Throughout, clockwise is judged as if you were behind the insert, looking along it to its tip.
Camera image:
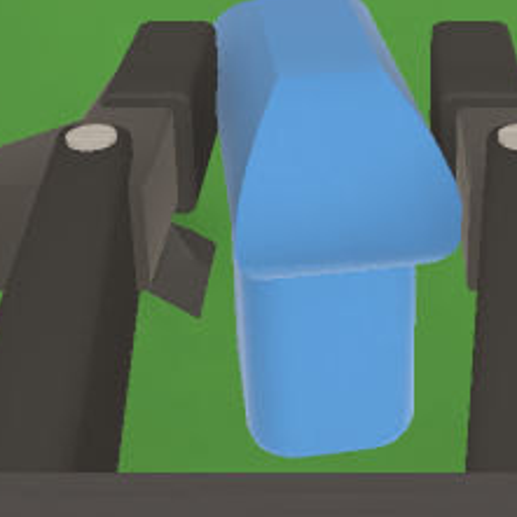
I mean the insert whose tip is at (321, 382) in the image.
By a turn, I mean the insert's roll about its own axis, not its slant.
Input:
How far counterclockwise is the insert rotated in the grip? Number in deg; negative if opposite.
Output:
10
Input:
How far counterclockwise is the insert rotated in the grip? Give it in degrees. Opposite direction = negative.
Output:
10
